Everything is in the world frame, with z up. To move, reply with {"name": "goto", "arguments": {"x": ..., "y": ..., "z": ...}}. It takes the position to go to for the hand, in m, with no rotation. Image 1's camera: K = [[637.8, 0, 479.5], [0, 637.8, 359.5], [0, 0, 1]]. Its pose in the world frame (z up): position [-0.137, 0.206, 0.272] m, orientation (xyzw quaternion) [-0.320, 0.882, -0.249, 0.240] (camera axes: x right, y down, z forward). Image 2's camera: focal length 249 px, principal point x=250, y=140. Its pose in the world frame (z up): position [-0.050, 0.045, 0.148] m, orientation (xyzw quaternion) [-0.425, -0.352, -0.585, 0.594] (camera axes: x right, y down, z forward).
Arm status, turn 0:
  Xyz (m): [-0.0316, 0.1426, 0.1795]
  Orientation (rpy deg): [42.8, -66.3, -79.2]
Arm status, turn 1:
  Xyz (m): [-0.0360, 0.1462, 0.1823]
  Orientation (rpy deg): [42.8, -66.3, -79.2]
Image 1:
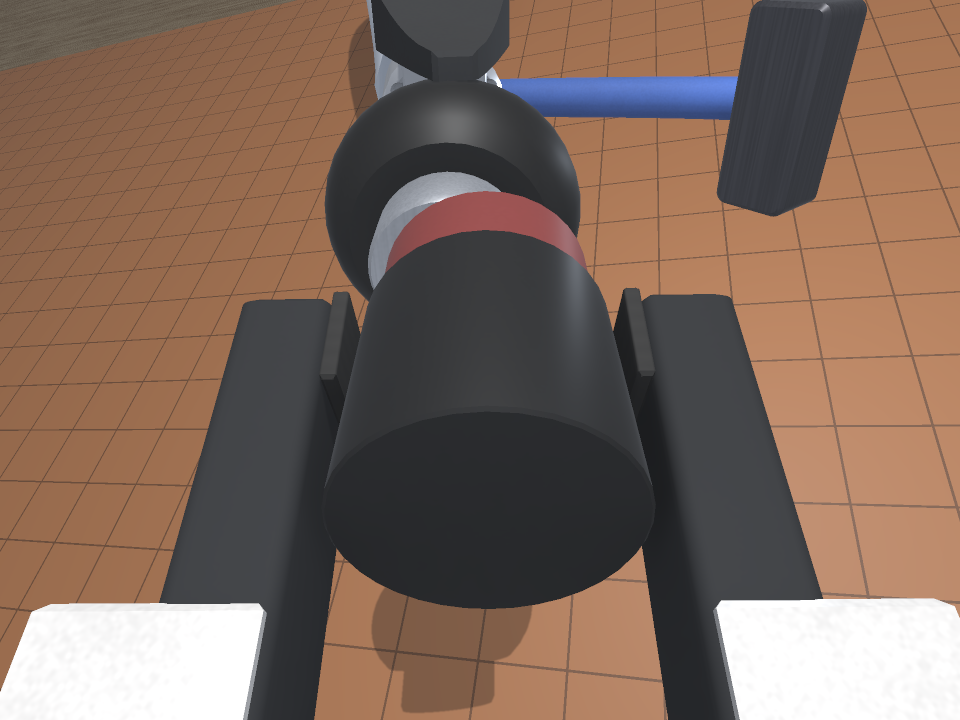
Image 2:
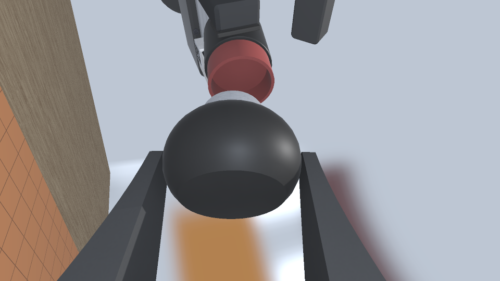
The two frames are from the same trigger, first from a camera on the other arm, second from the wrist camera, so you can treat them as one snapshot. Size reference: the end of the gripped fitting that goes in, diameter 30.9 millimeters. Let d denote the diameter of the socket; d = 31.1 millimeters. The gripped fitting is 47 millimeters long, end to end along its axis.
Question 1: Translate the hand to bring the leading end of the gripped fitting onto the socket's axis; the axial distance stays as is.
{"name": "goto", "arguments": {"x": -0.0412, "y": 0.1394, "z": 0.1858}}
